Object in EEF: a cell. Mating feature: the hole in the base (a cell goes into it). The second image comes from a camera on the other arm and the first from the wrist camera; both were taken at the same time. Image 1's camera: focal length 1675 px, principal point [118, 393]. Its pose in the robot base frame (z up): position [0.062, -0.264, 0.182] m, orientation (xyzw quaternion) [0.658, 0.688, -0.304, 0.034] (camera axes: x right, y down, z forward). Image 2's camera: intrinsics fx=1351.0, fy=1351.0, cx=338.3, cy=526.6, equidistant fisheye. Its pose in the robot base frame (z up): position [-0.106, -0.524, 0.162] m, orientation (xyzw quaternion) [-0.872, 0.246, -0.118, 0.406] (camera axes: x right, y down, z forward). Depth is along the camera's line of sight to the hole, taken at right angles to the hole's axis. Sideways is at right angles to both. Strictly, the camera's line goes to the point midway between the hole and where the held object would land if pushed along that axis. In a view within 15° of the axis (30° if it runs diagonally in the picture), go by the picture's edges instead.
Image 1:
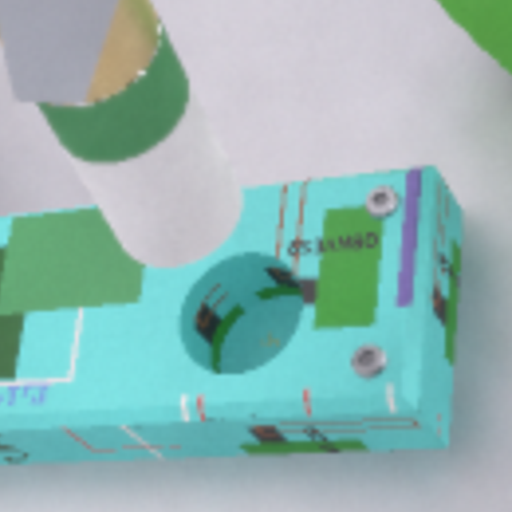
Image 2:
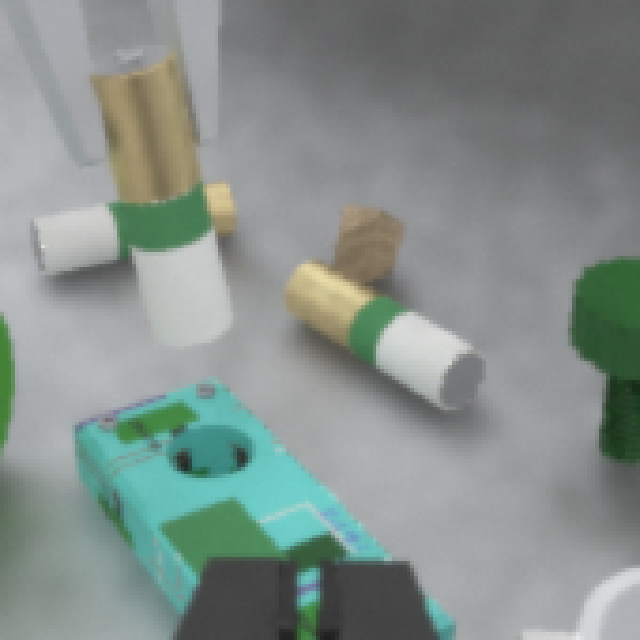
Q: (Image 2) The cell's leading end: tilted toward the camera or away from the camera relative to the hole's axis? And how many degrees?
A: Toward, 2°
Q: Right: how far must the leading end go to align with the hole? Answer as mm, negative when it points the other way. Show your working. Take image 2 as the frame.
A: Leading end at [193, 327], hole at [210, 450]
Gap along the axis ≈ 24.9 mm
Pushed straight in, it lands at [201, 441]
Its miss has a component of 8.5 px left
Scale that way ≈ 5.42 px/mm
Offset = 8.5 / 5.42 = 1.6 mm
=> 1.6
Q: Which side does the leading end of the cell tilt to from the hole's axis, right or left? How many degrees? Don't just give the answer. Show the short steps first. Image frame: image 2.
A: Leading end at [193, 327]
50 mm back along its center line: [130, 59]
If it were straight, that would be at [178, 56]
The difference has a component of 48.7 px left
At about 6.39 px/mm, that's 48.7 / 6.39 = 7.6 mm
Its top leans asin(7.6 / 50) = 9° that way, so its leading end points right
=> Right, 9°
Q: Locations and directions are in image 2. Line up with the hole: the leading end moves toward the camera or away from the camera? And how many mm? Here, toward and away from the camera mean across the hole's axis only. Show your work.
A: Image 2: leading end at [193, 327], hole at [210, 450]
Image 1: leading end at [180, 214], hole at [240, 312]
Let g be the gap along the axis, d the offset away from image 2's camera, and s the offset to the right in image 2
s ≈ -1.6 mm
In image 2 it looks 21.8 mm out along the axis: 0.8 g + 0.6 d = 21.8
In image 1 it looks 12.2 mm out along the axis: 0.57 g - 0.77 d - 0.3 s = 12.2
Solving: g = 24.9 mm, d = 3.2 mm
=> Toward, 3.2 mm
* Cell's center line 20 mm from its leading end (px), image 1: [117, 98]
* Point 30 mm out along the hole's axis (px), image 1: [131, 197]
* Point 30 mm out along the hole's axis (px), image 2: [201, 310]
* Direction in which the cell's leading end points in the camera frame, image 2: [0.15, 0.77, 0.62]
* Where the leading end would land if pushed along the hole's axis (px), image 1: [266, 309]
